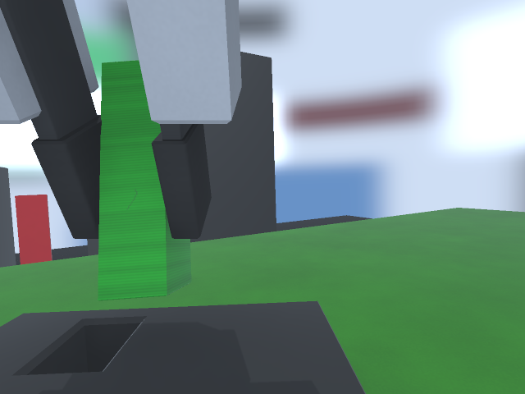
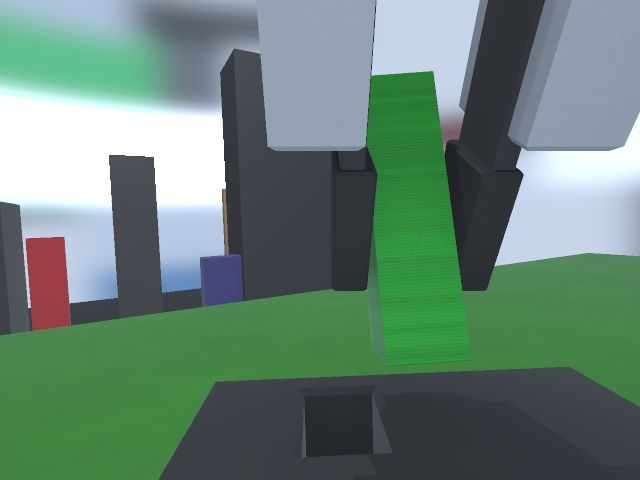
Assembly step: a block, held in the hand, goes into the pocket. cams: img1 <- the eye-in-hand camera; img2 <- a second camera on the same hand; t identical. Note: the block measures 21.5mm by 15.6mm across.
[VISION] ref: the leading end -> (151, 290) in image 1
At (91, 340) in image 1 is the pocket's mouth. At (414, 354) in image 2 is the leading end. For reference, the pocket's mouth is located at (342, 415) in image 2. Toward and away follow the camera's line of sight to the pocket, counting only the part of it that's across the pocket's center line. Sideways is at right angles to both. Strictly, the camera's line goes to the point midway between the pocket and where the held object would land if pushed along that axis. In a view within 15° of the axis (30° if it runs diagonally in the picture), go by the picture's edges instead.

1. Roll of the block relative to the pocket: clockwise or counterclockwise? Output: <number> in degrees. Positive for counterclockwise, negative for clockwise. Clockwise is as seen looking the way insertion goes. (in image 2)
-2

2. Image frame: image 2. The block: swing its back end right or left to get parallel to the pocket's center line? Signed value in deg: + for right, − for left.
4

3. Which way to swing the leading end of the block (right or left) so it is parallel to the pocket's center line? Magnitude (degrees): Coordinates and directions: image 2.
left, 4 deg

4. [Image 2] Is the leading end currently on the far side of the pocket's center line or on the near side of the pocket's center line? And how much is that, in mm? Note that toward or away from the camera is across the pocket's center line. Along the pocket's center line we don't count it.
far side, 3.5 mm

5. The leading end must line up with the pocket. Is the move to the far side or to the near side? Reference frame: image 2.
near side

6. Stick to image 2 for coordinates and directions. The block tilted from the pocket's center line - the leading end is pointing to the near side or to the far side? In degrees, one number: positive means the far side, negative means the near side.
-12

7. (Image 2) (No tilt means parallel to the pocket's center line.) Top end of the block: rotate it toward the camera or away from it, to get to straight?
Toward
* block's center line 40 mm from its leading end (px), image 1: (149, 144)
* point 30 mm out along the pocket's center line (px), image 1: (83, 226)
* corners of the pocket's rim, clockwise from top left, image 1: (23, 371), (84, 320), (140, 318), (100, 367)
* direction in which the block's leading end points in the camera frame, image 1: [0.07, 0.99, -0.15]
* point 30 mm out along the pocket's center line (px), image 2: (338, 275)
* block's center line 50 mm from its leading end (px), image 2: (390, 135)
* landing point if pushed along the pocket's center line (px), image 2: (415, 410)
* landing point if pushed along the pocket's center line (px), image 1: (153, 336)
